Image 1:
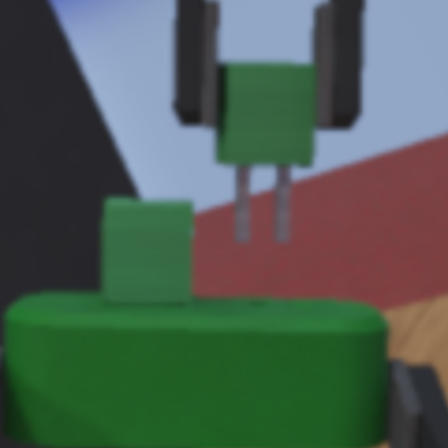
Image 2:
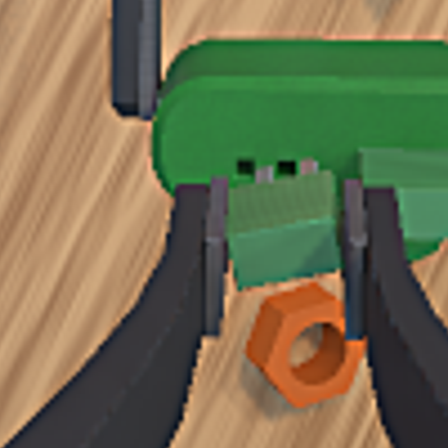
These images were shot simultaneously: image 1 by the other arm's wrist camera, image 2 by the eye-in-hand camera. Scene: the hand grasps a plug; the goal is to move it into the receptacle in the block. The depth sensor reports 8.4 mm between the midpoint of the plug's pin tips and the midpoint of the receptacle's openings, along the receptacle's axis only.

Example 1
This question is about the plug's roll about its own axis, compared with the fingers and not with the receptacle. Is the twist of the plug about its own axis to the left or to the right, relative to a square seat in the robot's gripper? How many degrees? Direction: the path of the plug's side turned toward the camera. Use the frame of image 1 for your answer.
right, 13 deg
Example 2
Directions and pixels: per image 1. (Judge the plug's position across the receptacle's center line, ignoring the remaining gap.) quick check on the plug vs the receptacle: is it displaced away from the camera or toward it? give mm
toward the camera, 4 mm
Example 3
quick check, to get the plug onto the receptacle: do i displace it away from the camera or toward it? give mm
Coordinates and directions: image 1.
away from the camera, 4 mm
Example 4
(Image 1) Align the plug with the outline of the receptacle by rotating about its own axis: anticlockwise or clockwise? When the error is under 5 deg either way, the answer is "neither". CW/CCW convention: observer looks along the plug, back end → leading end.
clockwise
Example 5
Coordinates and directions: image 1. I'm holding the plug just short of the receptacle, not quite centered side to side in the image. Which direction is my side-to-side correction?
Rightward.
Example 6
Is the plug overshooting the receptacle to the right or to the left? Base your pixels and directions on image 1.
left
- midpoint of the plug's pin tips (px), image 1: [261, 241]
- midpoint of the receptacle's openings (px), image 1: [278, 304]
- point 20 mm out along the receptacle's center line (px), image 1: [283, 147]
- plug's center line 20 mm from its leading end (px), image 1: [265, 80]
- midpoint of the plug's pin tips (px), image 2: [286, 169]
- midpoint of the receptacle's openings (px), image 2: [264, 169]
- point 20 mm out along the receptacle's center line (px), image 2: [261, 241]
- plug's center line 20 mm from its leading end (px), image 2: [285, 245]
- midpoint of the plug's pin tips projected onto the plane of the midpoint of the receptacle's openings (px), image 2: [287, 142]
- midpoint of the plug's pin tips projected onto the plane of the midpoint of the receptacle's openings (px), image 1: [259, 308]
